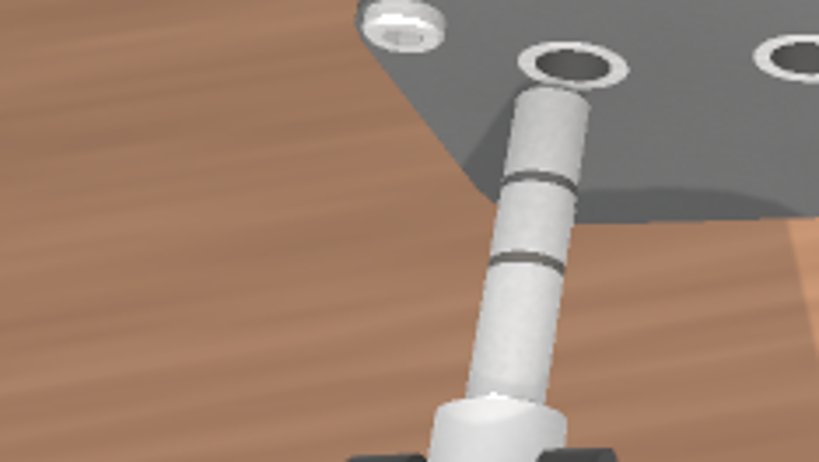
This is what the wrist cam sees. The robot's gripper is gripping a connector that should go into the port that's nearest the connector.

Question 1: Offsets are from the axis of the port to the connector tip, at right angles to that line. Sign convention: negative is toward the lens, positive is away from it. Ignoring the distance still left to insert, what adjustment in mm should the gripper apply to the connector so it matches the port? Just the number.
-5.6
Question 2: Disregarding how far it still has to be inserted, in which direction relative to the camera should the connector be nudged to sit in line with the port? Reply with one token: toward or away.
toward
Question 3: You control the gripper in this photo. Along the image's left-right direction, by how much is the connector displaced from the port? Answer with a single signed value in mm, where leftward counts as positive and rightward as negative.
+1.3 mm
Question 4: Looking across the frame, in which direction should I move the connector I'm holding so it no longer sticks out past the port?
To the right.
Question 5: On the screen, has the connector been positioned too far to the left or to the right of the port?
It has been positioned too far to the left.
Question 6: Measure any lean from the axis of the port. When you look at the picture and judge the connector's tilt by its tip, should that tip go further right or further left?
The tip should go further left.
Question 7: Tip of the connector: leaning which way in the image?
Right
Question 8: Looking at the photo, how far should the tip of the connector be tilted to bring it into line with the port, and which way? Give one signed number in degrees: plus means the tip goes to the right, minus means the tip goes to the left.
-2°
